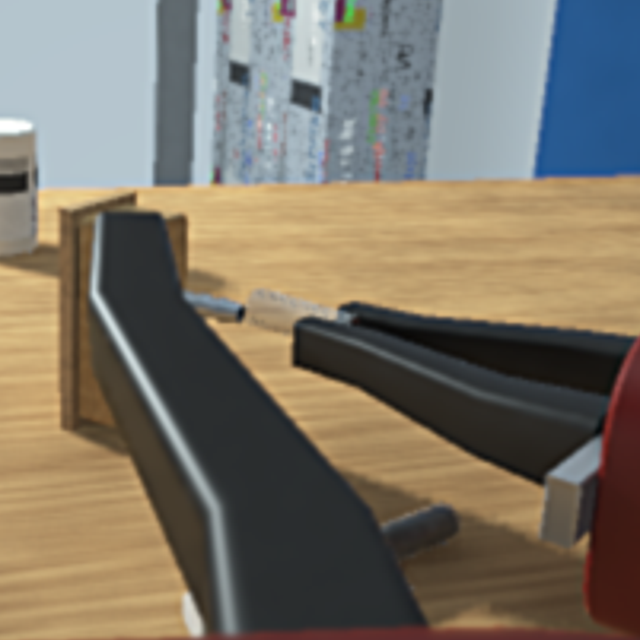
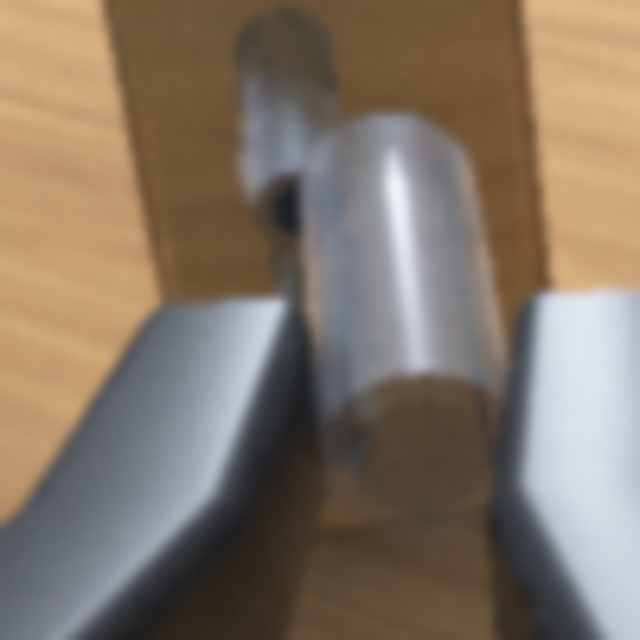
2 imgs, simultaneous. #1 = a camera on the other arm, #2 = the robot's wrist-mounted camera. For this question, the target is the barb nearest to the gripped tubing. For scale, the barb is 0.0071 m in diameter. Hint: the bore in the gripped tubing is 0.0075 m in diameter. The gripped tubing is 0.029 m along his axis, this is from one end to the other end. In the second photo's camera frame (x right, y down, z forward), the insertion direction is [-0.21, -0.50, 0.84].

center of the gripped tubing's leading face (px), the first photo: (253, 305)
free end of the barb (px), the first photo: (241, 314)
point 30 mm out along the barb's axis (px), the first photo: (343, 336)
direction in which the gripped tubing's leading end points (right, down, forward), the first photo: [-0.83, -0.26, 0.49]
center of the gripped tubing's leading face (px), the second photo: (387, 188)
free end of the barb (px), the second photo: (299, 211)
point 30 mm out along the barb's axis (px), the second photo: (321, 451)
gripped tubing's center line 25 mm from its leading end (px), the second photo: (415, 411)
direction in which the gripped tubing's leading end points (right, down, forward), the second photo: [-0.19, -0.57, 0.80]
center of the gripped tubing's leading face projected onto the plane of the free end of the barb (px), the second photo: (386, 183)
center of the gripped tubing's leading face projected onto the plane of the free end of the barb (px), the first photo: (251, 305)
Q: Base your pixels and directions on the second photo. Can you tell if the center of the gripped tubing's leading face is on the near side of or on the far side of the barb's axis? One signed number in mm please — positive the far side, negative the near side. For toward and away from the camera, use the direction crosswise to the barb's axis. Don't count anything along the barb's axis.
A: -1.3
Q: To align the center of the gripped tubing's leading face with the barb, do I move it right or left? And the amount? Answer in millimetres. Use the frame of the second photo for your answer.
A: left, 5.5 mm
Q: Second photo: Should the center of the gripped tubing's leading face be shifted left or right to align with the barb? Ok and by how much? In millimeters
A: left, 5.5 mm
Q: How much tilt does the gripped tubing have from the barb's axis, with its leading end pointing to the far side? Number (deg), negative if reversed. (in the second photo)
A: -4.5
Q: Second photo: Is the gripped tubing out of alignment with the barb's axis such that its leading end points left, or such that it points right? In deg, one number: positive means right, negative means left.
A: 1.0
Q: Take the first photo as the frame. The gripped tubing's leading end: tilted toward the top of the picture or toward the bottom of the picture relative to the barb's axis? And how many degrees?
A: up, 4.6 degrees
